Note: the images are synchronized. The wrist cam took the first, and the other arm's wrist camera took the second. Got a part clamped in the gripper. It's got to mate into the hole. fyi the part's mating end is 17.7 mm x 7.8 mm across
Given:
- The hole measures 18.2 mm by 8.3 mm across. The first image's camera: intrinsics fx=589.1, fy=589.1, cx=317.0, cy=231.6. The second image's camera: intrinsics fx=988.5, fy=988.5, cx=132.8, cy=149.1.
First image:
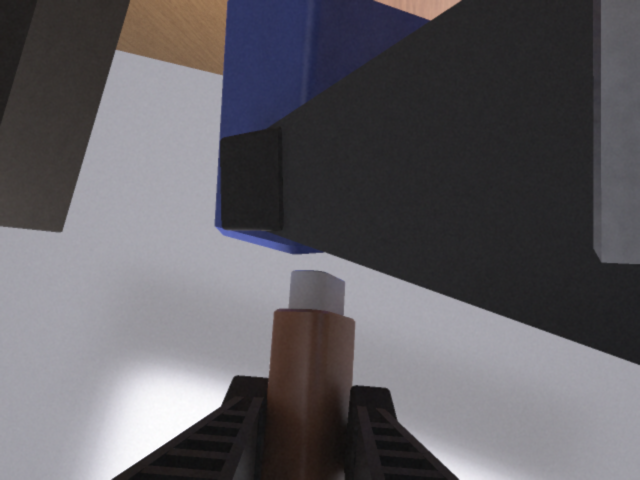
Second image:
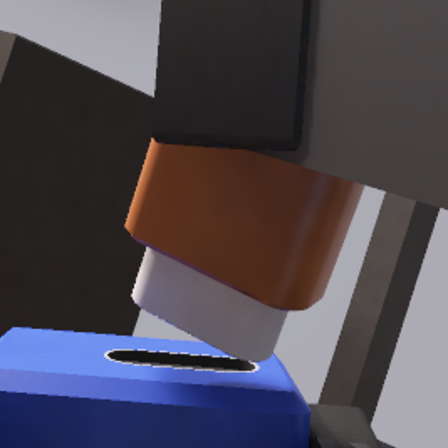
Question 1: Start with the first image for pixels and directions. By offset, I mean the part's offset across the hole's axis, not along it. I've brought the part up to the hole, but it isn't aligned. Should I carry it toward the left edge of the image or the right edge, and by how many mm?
The left edge, 4.1 mm
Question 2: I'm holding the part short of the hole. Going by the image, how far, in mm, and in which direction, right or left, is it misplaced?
4.1 mm, right
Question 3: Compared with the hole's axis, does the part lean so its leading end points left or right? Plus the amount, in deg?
left, 1 degree
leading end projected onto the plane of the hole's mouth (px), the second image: (196, 376)
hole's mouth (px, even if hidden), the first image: (302, 242)
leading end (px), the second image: (200, 324)
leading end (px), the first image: (319, 276)
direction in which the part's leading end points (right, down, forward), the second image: [-0.28, 0.92, 0.26]
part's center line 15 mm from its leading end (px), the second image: (241, 206)
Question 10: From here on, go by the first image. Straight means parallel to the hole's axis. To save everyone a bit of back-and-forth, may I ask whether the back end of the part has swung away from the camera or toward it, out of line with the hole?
Toward
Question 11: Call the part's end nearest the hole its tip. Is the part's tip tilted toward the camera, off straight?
No.
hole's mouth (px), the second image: (181, 360)
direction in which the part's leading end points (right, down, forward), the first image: [0.06, -0.97, 0.22]
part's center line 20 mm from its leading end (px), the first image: (313, 374)
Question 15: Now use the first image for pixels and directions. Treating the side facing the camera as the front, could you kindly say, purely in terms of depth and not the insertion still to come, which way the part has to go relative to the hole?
Toward the back
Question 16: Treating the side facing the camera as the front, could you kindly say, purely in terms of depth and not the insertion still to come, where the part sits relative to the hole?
In front of it
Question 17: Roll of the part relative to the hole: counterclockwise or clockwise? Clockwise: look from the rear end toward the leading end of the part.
clockwise
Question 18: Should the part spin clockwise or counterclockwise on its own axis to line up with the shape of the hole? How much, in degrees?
counterclockwise, 26 degrees
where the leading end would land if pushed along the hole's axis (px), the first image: (321, 248)
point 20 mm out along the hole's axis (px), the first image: (296, 330)
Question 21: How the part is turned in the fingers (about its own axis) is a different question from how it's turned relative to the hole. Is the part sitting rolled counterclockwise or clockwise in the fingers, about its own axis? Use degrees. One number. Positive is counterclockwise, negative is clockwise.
21
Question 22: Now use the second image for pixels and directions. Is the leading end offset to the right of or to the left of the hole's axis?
right
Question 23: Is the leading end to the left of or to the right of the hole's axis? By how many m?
right, 0.0019 m
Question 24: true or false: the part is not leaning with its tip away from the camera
false
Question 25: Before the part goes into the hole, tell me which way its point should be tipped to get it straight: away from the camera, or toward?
Toward
